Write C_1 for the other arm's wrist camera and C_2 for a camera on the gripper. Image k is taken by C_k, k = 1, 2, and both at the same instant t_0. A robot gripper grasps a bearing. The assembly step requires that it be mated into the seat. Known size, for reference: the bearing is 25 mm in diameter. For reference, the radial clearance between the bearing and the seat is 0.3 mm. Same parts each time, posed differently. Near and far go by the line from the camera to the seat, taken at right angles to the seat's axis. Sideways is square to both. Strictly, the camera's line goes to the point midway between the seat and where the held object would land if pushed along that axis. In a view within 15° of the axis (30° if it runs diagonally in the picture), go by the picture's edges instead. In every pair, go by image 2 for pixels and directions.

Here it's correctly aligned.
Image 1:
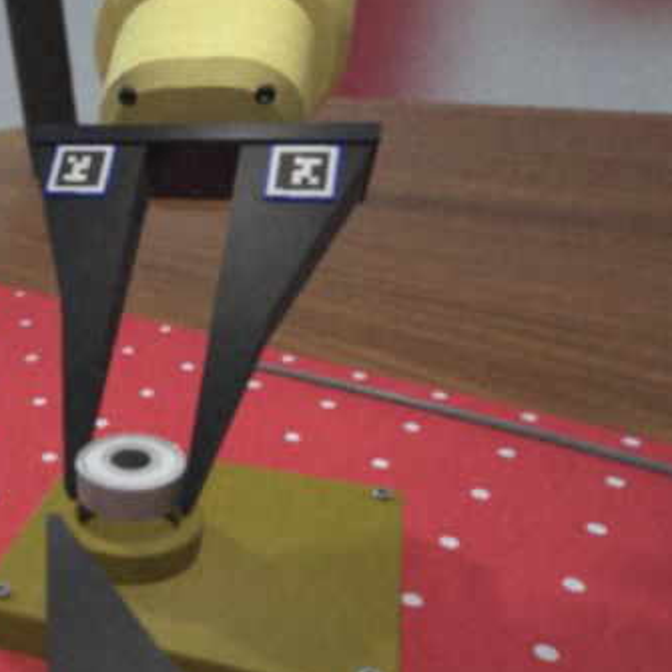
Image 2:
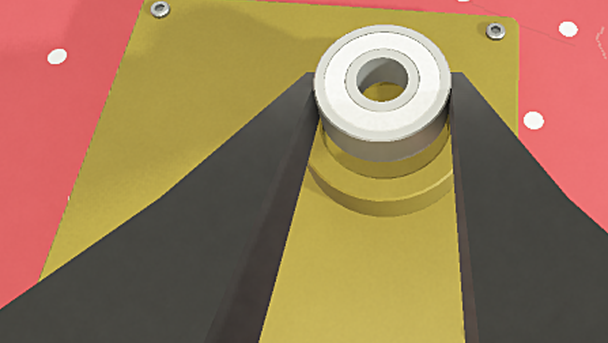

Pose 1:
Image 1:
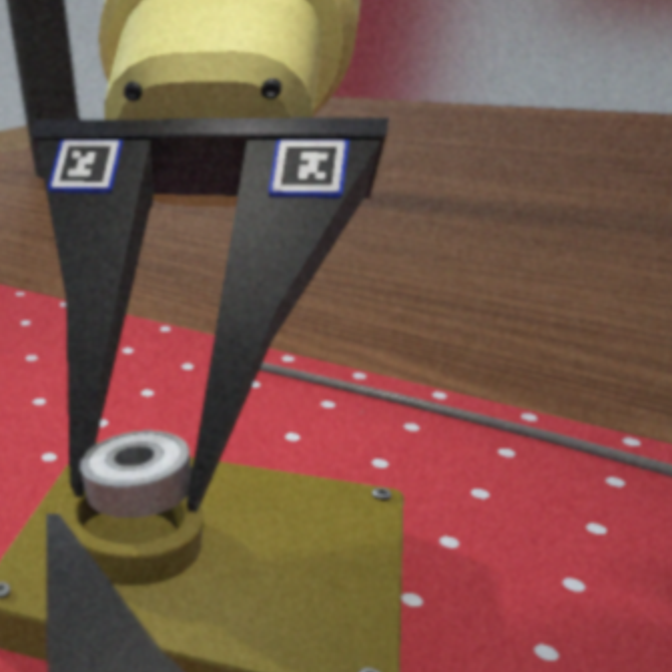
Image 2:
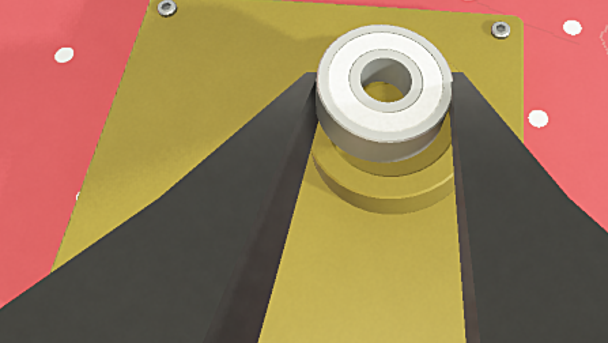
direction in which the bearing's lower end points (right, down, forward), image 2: [-0.16, 0.52, 0.84]
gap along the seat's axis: 6.4 mm

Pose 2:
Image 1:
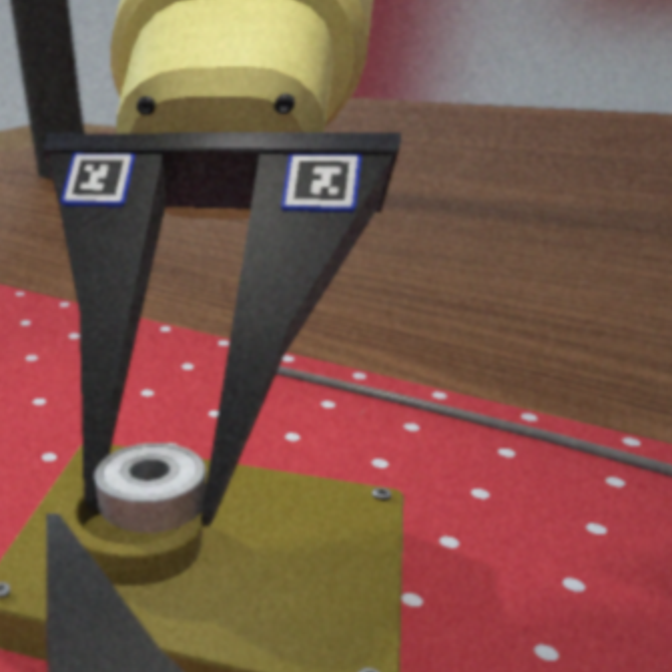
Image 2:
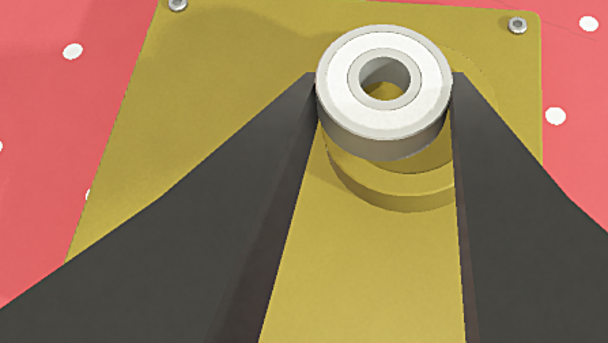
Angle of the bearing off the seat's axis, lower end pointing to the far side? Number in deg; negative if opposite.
-1
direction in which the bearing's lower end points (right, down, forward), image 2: [-0.09, 0.54, 0.84]
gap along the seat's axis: 3.7 mm

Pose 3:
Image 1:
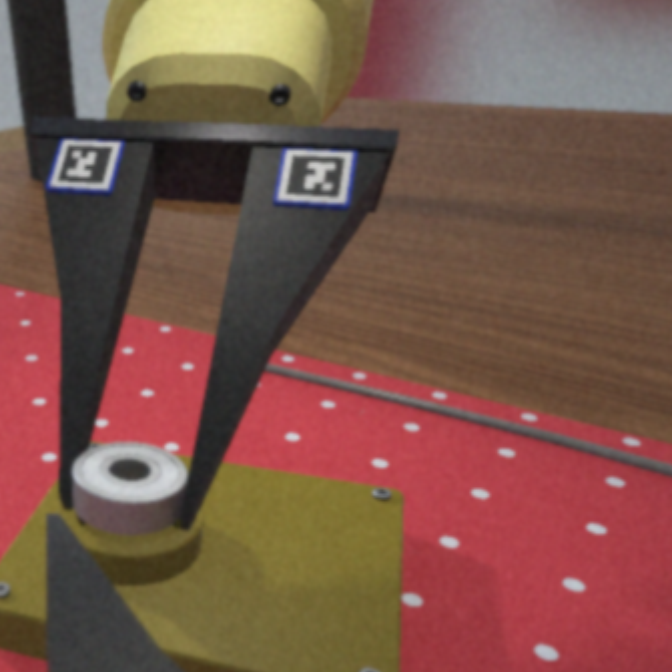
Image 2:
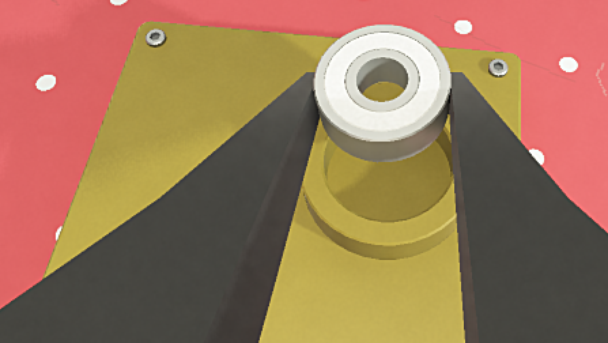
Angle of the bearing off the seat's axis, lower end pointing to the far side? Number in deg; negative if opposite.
1
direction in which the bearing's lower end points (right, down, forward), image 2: [0.00, 0.53, 0.85]
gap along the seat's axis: 7.8 mm

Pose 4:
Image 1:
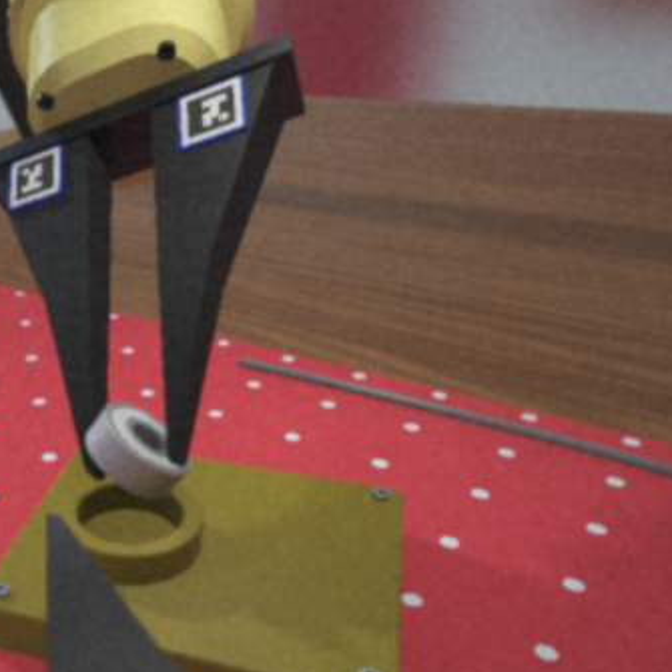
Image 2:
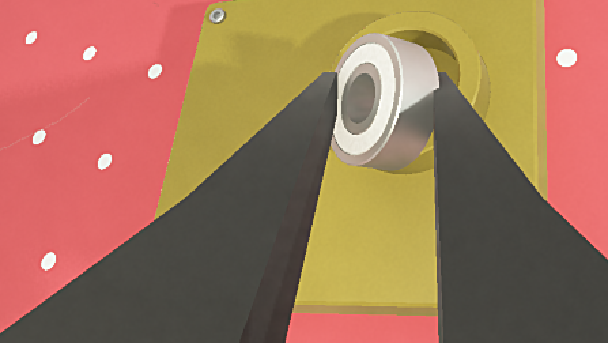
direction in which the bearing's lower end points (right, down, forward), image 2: [0.77, 0.19, 0.60]
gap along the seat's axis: 7.5 mm
